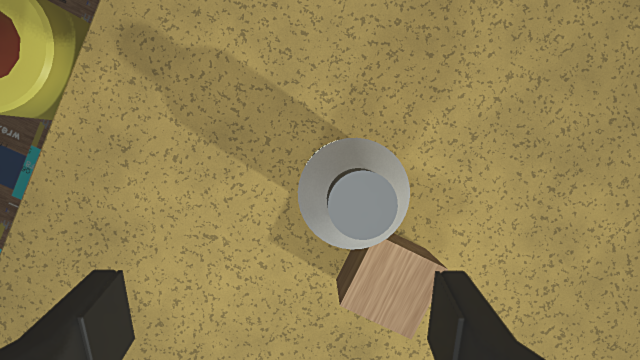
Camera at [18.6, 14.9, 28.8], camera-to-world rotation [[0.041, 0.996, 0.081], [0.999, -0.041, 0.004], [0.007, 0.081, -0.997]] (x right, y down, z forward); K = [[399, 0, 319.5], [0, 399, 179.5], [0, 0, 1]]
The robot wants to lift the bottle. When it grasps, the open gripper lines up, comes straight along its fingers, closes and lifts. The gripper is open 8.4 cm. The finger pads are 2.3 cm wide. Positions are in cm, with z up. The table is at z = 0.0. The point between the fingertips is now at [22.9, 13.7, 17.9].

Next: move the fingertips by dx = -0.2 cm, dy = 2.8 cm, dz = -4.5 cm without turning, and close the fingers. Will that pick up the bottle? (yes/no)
no

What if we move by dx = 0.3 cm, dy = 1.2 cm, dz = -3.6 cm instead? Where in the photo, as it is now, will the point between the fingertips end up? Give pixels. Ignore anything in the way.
[321, 273]

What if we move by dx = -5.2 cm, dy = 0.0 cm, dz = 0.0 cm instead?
[271, 116]

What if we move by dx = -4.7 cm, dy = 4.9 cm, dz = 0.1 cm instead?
[455, 129]

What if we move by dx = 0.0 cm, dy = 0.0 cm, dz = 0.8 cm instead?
[277, 316]

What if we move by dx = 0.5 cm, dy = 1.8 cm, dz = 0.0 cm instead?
[344, 319]
